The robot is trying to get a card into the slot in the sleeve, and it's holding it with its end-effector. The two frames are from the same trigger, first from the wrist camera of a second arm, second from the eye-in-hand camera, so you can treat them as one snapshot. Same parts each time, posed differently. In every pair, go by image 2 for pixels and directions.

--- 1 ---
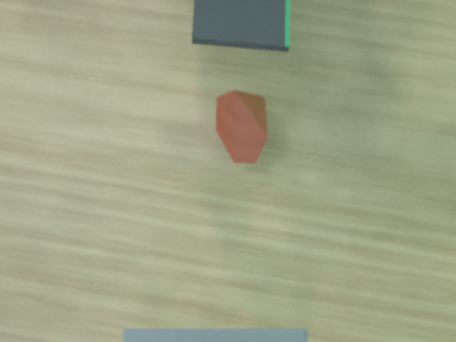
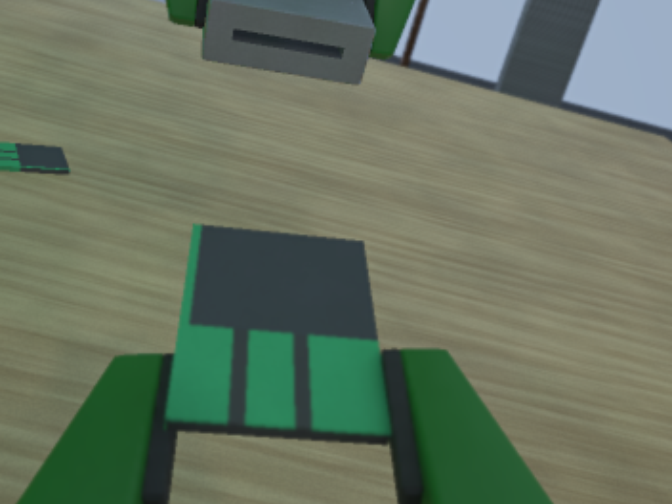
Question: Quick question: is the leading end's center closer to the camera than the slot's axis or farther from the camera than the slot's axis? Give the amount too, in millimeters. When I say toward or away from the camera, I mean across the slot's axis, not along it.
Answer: Closer, 1 mm
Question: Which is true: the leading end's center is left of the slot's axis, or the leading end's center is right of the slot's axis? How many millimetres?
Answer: Left, 6 mm
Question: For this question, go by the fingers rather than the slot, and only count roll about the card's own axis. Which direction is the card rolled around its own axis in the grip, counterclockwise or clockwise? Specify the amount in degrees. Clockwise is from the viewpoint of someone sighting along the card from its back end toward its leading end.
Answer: Clockwise, 8 degrees
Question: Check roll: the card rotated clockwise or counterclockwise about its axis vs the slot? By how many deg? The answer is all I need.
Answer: Counterclockwise, 4 degrees
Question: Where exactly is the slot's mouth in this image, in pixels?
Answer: [288, 44]
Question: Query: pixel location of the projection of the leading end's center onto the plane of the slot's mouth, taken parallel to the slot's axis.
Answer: [260, 43]

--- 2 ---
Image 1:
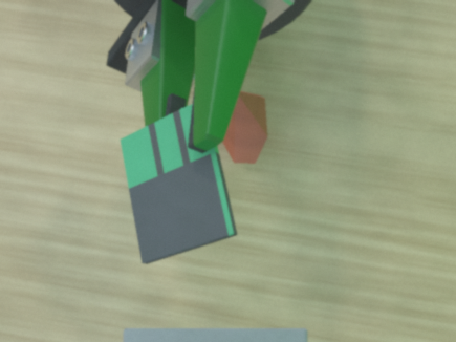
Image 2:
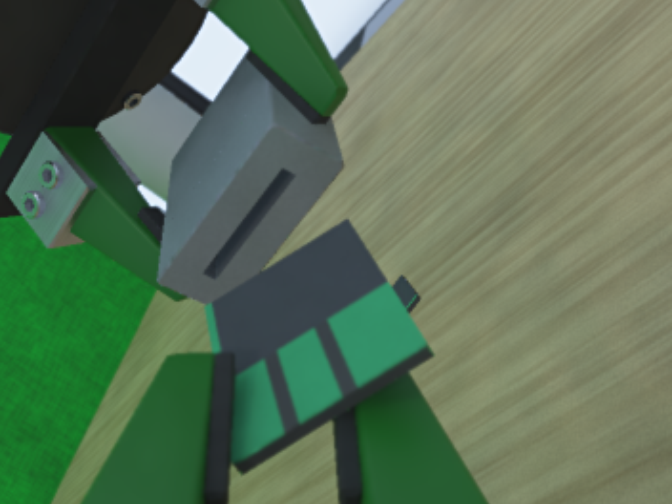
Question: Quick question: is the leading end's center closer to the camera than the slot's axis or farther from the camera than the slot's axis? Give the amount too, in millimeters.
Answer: Closer, 4 mm
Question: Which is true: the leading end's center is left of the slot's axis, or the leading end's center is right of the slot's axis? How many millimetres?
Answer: Right, 4 mm
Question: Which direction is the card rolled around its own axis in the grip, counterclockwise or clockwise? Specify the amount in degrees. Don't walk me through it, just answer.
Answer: Counterclockwise, 30 degrees
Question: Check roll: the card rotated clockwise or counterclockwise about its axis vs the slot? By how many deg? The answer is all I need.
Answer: Clockwise, 27 degrees
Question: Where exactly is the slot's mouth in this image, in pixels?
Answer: [247, 226]
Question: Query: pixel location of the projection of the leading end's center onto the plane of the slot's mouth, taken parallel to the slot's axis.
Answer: [273, 201]

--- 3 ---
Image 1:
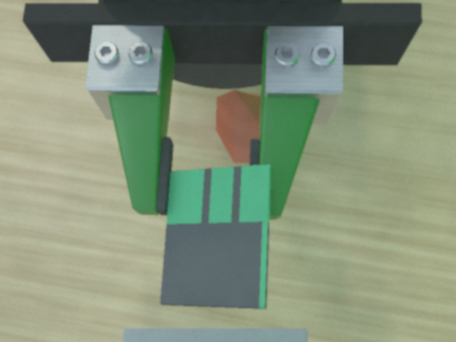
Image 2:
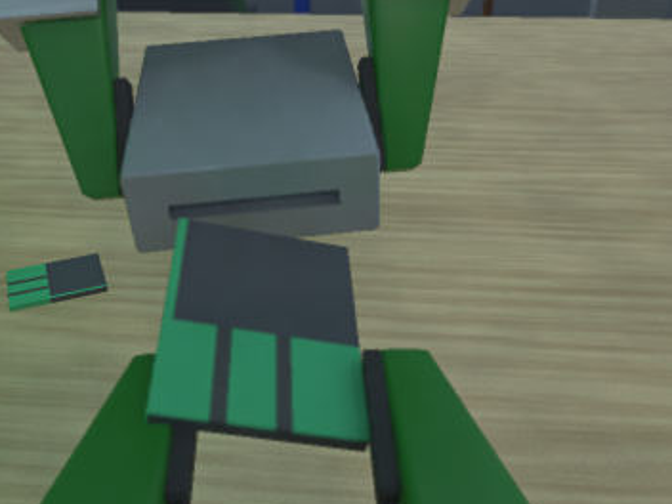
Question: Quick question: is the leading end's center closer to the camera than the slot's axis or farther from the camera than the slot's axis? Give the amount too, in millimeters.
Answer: Farther, 2 mm
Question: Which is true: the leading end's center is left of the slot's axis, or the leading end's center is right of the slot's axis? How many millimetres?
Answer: Right, 1 mm
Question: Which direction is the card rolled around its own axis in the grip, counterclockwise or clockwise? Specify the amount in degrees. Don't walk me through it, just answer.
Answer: Clockwise, 14 degrees
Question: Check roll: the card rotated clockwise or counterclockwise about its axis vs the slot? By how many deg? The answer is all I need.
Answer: Clockwise, 17 degrees
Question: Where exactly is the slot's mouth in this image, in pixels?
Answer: [255, 205]
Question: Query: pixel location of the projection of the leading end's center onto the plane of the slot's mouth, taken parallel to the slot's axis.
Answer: [262, 216]

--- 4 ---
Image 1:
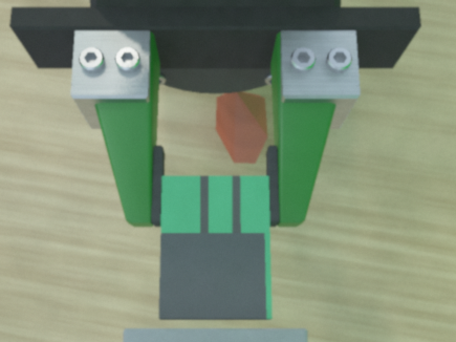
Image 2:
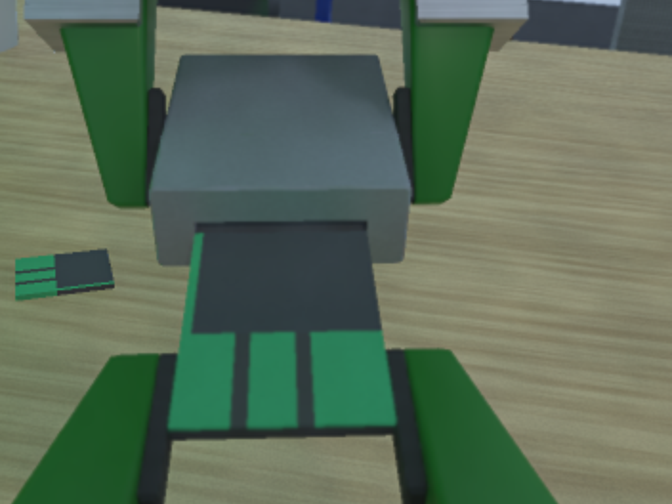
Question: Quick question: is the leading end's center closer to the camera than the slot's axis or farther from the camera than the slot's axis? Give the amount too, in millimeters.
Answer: 0 mm
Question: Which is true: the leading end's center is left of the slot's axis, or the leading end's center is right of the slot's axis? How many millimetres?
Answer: 0 mm
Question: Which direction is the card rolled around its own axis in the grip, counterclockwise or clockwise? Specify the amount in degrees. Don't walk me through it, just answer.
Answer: 0 degrees
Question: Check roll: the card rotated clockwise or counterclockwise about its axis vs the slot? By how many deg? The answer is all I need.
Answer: 0 degrees
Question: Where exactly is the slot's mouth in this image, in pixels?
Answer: [281, 228]
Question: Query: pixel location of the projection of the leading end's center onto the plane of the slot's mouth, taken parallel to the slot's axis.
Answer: [281, 228]
